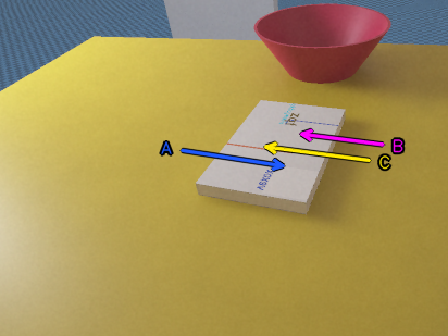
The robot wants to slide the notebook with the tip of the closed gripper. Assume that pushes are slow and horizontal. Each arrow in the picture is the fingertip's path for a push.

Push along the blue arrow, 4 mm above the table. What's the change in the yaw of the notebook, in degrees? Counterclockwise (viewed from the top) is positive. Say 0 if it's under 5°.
32
